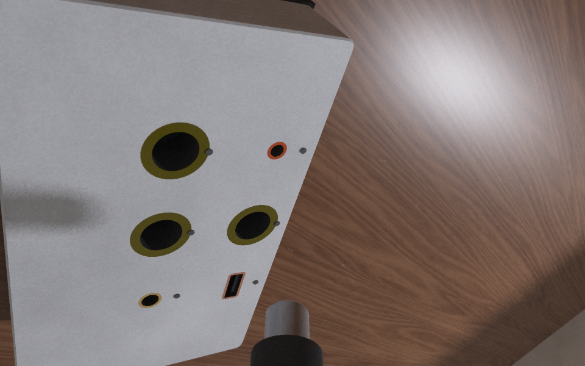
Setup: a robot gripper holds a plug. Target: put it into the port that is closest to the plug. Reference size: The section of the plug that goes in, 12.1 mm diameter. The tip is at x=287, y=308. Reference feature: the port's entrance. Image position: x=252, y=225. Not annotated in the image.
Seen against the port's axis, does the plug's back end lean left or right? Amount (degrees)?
left, 23.2°
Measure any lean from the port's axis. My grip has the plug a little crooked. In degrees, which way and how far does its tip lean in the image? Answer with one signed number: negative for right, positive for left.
-23.2°
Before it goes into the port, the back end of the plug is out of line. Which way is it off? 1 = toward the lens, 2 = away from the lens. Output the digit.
1
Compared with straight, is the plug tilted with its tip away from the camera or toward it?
It's tilted with its tip away from the camera.
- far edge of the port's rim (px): x=258, y=235
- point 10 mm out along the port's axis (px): x=264, y=247
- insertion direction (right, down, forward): [-0.43, -0.62, 0.66]
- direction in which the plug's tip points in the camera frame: [0.00, -0.64, 0.77]
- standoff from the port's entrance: 32.8 mm
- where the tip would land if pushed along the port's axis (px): x=245, y=229
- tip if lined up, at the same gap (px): x=295, y=304
